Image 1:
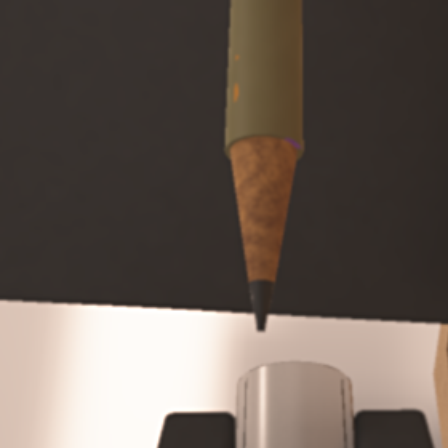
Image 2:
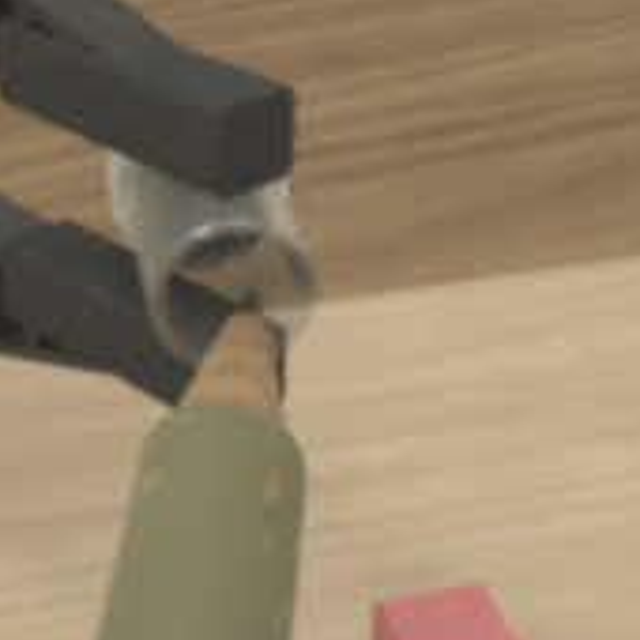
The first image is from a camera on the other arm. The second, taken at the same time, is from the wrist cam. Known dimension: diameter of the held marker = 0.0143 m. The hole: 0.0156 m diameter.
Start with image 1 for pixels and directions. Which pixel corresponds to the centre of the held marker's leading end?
[261, 331]
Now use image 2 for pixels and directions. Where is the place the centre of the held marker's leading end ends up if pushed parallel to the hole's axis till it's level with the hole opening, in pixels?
[238, 253]
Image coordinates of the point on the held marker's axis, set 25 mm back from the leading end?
[230, 422]
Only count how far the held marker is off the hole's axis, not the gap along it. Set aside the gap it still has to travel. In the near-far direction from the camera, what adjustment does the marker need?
Move it farther from the camera.
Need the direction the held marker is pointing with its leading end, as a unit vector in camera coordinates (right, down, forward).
[0.14, -0.39, 0.91]
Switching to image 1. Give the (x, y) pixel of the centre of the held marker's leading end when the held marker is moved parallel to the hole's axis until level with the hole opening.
[260, 385]
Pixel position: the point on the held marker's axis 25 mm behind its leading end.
[263, 192]
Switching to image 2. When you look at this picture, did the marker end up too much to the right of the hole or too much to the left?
right
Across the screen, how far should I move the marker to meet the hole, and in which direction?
1.9 mm to the left
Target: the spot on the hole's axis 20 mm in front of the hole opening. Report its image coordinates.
[265, 393]
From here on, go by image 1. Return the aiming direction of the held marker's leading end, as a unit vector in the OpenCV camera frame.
[0.00, 0.90, -0.43]
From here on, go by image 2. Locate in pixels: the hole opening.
[234, 299]
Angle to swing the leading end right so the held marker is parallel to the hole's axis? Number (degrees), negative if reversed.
-12.8
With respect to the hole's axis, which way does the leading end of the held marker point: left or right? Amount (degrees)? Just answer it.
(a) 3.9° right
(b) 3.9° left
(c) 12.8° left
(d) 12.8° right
d
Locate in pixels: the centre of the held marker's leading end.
[252, 293]
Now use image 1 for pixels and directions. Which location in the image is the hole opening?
[294, 384]
